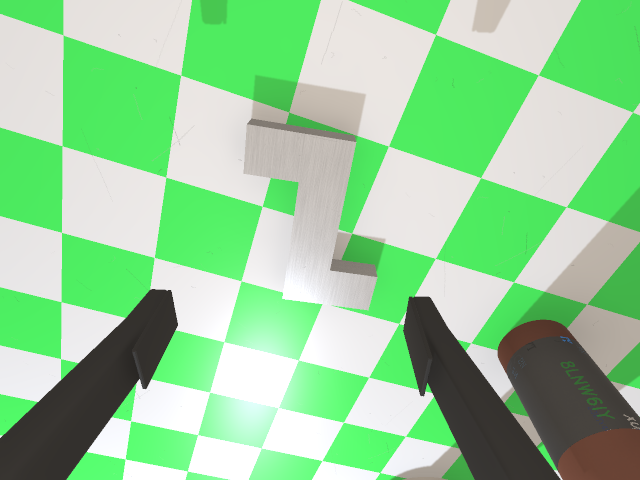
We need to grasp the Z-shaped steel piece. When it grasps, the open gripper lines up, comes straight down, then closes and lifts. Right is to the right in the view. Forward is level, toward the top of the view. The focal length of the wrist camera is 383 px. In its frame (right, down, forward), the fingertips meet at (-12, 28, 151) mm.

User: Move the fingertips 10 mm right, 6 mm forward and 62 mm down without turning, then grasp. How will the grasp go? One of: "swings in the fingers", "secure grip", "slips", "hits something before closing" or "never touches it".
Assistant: secure grip

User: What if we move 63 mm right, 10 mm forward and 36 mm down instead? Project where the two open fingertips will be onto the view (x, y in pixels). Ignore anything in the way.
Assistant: (333, 241) and (529, 246)

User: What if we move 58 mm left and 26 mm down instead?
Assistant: (66, 270) and (266, 276)

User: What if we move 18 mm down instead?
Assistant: (189, 281) and (398, 286)
